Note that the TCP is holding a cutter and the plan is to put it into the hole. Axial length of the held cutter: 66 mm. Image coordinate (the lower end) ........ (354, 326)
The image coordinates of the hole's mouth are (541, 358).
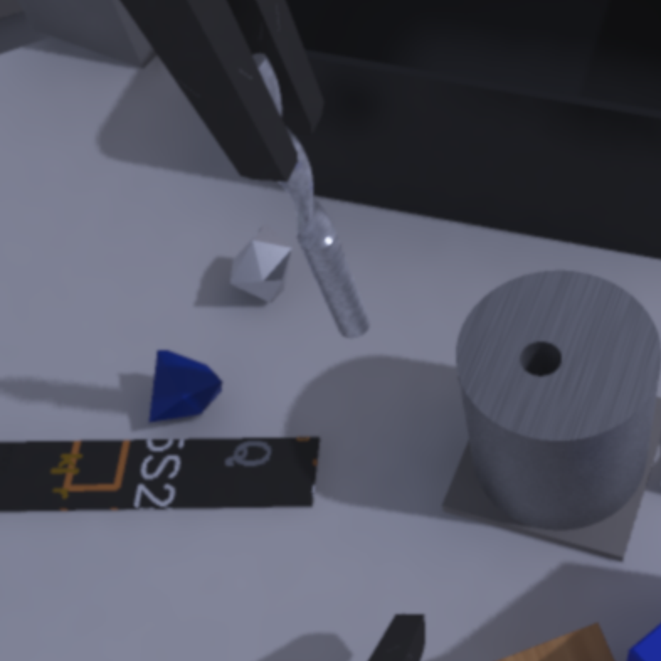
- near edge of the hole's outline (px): (545, 376)
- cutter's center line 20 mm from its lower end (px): (329, 265)
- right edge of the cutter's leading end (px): (367, 323)
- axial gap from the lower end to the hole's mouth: 2.0 mm
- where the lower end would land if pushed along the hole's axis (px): (356, 332)
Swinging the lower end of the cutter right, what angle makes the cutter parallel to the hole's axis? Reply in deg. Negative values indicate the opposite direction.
-3
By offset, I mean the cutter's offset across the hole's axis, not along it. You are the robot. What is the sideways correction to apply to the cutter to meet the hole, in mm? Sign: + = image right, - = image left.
+36.3 mm
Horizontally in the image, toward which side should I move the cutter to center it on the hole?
The right.
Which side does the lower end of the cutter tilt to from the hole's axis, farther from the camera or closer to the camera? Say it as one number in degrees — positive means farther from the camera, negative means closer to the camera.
2
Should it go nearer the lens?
Yes
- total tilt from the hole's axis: 4 degrees
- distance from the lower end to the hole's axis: 39.0 mm
